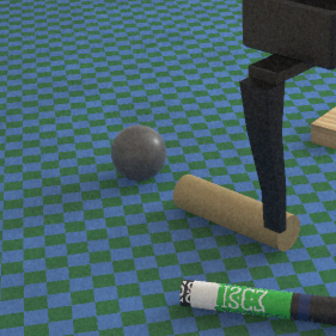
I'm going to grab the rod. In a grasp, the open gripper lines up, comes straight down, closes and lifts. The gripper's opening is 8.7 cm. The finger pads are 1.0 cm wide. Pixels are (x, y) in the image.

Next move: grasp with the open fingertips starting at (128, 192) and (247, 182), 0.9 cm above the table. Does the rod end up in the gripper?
No
